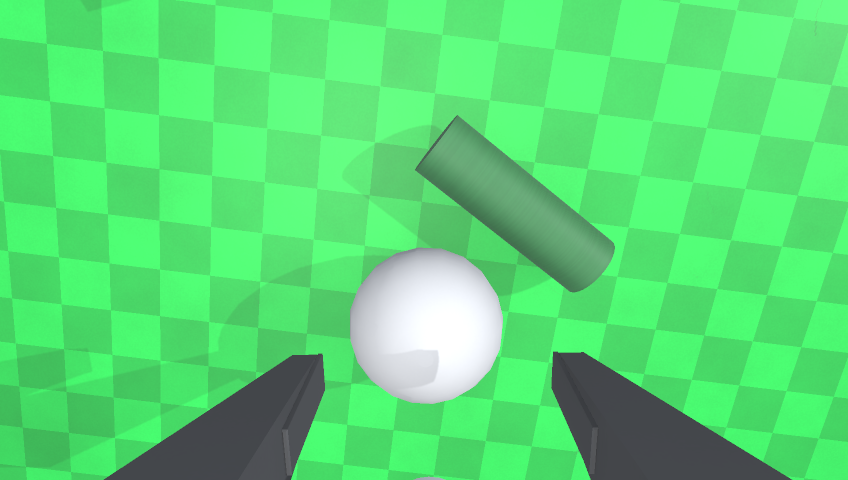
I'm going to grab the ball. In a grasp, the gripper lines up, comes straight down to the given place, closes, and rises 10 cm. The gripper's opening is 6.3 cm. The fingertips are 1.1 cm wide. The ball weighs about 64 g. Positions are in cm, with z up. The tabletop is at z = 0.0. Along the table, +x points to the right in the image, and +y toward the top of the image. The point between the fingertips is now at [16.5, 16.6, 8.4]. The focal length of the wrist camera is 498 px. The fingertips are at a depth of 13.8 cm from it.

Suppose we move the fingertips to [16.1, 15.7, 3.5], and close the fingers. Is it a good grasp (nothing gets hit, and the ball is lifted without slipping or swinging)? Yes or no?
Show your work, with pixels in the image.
Open fingertips: [342, 329] and [509, 328]
Their height above the table: 3.5 cm
Way in: clear.
The fingers overlap it by 2.4 cm from their tips.
Width at the pads: 5.6 cm
Once gripped, the pads press on it about 10° from head-on.
Weight: about 64 g
Center of mass: [426, 323], 0.1 cm horizontally from the middle of where it's gripped
The pads can hold that.
Answer: Yes

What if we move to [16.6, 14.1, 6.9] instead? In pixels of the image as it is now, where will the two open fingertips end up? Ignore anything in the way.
[339, 419] and [537, 417]

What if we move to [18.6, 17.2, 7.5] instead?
[400, 338] and [618, 335]
